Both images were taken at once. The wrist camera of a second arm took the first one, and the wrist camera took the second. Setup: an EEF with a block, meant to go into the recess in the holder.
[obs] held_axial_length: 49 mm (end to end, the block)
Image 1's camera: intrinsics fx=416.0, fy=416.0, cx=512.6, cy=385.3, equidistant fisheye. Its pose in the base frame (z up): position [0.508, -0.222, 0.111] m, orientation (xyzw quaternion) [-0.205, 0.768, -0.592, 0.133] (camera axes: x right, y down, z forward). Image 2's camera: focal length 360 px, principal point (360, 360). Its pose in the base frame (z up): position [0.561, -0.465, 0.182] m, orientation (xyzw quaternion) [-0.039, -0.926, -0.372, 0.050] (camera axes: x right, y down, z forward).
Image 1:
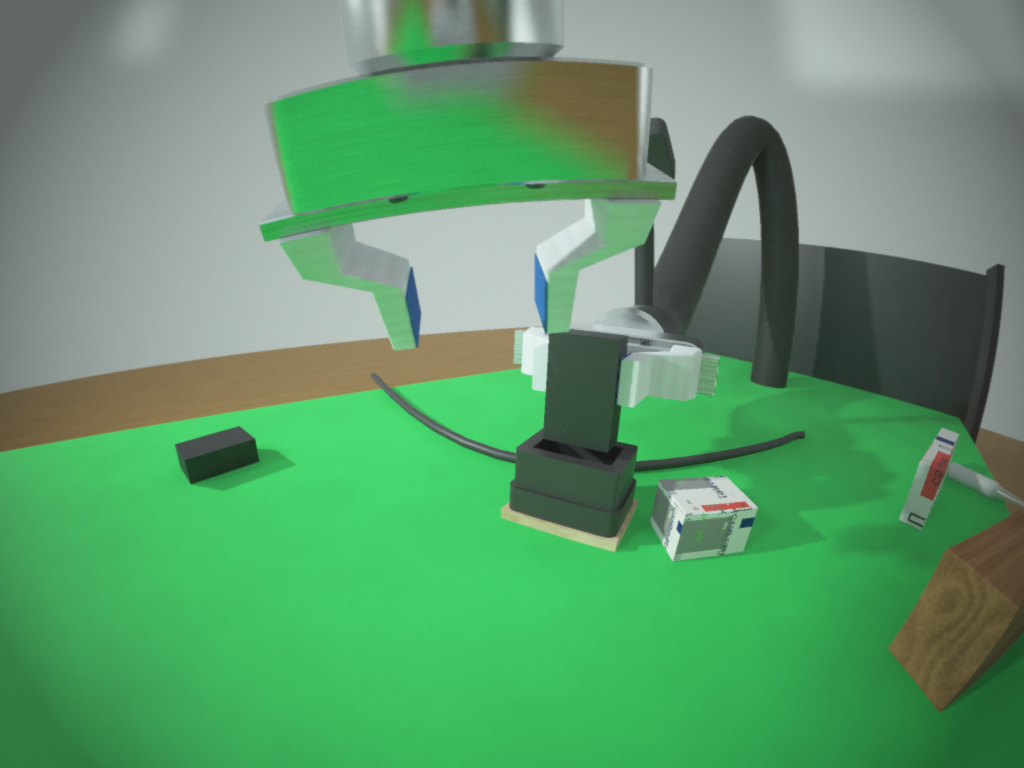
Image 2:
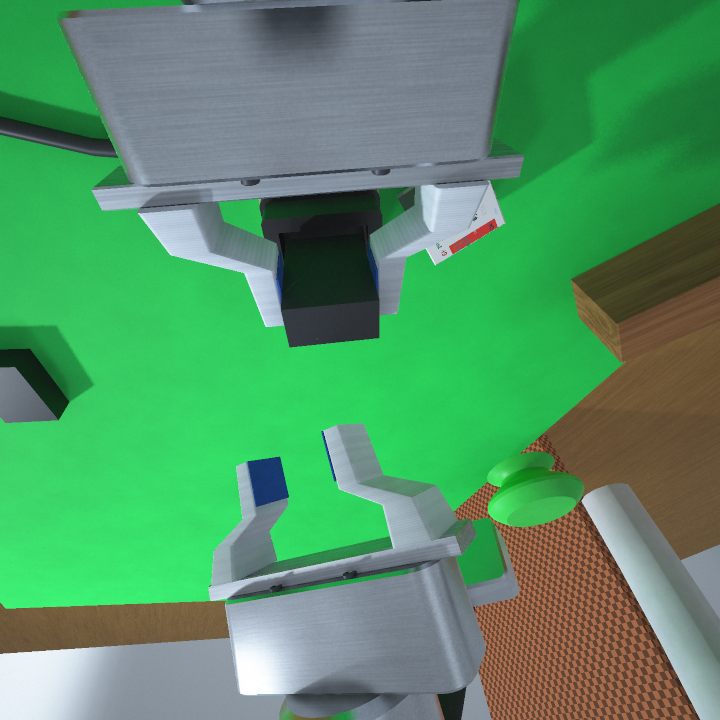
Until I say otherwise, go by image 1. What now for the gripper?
It's lined up and straight, so push it straight in.

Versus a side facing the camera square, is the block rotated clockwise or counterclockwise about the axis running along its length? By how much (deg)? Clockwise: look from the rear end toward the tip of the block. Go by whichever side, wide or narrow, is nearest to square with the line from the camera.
17 degrees clockwise
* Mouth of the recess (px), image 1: (579, 447)
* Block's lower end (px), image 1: (580, 439)
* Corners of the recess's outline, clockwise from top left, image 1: (532, 447), (551, 432), (623, 447), (611, 465)
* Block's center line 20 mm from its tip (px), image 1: (584, 398)
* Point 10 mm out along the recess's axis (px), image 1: (581, 427)
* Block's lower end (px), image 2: (325, 254)
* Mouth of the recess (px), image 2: (326, 253)
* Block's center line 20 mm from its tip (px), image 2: (328, 278)
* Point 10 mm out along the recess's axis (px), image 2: (327, 265)
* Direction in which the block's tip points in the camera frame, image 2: [-0.12, -0.69, 0.72]
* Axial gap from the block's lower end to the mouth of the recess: 0.003 m
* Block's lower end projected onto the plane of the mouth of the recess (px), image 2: (325, 250)
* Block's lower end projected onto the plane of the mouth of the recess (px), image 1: (579, 446)

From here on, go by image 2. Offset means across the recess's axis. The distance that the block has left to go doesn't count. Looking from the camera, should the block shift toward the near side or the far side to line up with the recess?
Far side

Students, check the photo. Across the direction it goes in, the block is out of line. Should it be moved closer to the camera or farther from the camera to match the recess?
Farther
